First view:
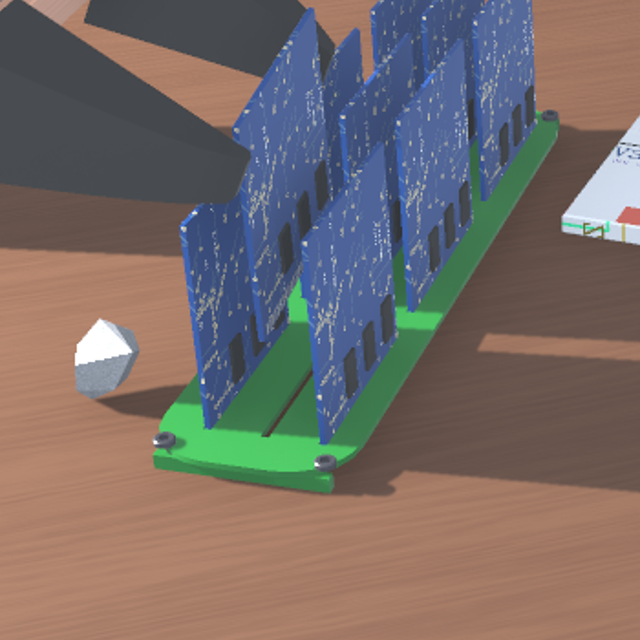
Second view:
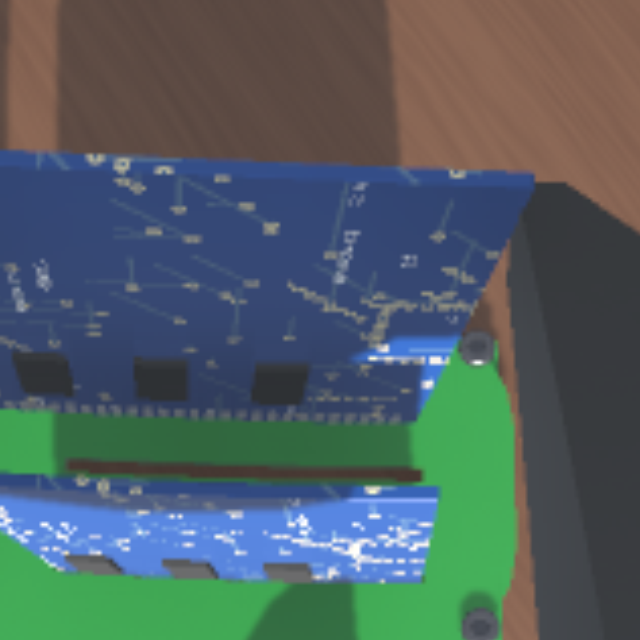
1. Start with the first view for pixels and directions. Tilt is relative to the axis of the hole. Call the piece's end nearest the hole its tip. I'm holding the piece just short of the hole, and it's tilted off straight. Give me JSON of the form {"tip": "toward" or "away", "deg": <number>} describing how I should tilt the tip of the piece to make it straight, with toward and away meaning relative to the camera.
{"tip": "toward", "deg": 8}

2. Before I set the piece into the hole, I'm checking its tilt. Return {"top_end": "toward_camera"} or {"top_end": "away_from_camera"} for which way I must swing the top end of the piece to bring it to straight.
{"top_end": "away_from_camera"}

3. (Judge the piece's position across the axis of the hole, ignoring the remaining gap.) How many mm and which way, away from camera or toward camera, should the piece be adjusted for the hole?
1.2 mm toward the camera.

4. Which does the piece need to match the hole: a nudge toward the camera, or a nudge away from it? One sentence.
It needs a nudge toward the camera.

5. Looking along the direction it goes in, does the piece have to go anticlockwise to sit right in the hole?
No

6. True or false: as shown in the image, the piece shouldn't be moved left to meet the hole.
False

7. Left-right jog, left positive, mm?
0.9 mm

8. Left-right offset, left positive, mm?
-0.9 mm
